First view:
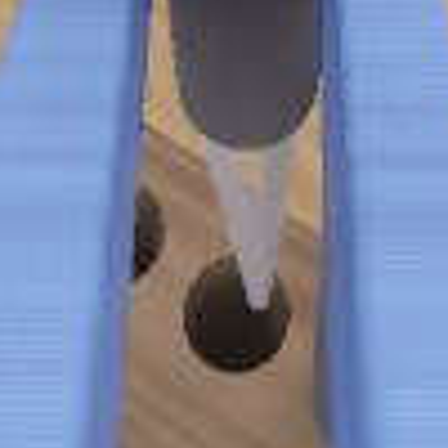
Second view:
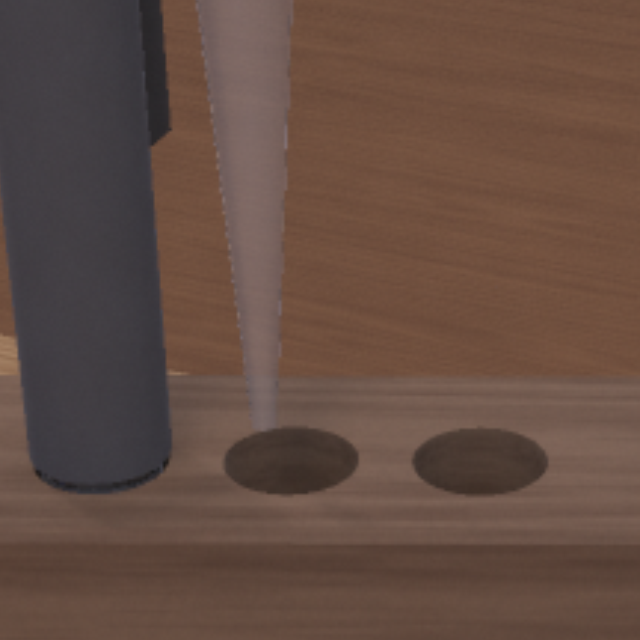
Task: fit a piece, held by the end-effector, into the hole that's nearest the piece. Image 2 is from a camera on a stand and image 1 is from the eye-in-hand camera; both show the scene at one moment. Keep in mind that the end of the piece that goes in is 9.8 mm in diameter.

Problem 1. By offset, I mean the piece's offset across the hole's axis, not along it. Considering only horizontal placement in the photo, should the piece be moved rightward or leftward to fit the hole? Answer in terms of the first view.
It should be moved leftward.
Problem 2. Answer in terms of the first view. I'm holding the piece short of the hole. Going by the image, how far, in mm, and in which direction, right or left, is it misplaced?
2.2 mm, right
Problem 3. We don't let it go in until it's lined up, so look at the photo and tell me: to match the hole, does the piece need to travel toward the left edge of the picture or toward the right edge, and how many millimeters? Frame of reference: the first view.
Toward the left edge, 2.2 mm
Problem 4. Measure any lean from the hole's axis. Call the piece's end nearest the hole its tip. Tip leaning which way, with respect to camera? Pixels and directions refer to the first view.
Away from the camera.
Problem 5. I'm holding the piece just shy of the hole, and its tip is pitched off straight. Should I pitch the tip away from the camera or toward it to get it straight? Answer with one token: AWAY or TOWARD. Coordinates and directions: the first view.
TOWARD
